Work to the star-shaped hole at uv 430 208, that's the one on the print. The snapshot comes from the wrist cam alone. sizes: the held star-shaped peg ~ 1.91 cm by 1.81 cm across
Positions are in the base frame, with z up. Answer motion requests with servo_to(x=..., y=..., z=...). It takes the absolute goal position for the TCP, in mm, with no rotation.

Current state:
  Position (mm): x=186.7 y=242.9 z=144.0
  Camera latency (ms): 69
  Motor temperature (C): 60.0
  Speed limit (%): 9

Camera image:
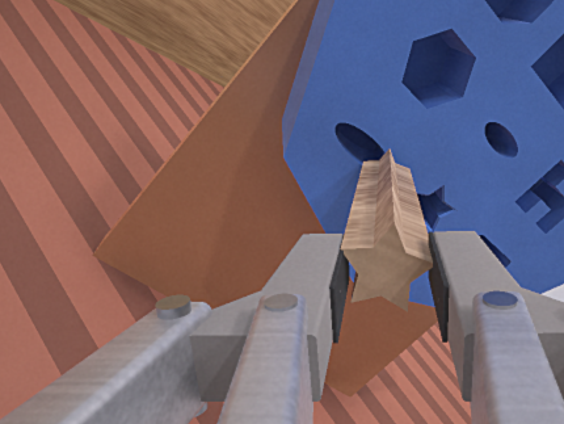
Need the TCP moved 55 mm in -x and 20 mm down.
servo_to(x=131.7, y=242.9, z=124.0)
